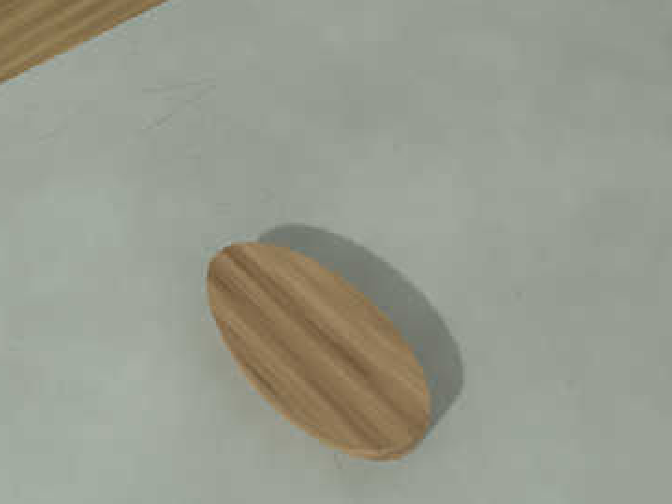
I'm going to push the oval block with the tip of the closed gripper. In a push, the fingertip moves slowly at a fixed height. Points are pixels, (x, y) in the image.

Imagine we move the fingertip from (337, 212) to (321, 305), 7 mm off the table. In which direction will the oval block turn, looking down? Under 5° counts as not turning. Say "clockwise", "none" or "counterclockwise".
none

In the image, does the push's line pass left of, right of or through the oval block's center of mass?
Through it

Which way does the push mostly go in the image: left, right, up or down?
down
